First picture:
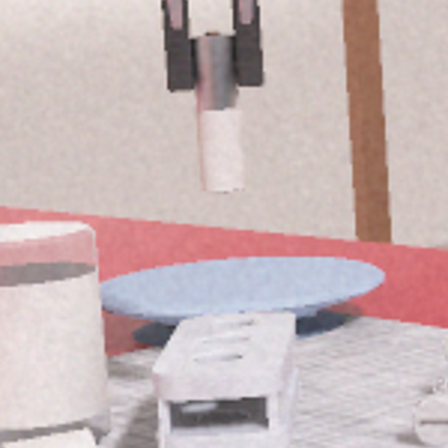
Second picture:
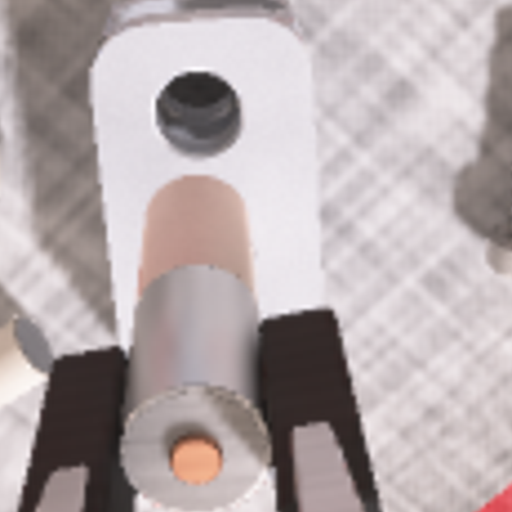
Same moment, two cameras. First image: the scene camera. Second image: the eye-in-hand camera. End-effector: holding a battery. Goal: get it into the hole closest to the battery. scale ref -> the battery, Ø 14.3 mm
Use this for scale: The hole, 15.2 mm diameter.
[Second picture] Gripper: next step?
It's lined up and straight, so guide it straight in.
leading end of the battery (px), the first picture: [223, 190]
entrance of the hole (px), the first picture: [232, 322]
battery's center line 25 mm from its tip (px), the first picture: [217, 113]
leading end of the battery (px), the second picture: [197, 222]
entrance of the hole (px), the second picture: [198, 114]
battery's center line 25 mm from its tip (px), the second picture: [196, 315]
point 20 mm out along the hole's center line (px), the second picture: [197, 156]
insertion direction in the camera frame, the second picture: [0.00, -0.32, 0.95]
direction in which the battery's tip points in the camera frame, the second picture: [0.00, -0.32, 0.95]
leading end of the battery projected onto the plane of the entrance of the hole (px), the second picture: [197, 114]
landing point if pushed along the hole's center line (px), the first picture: [232, 322]
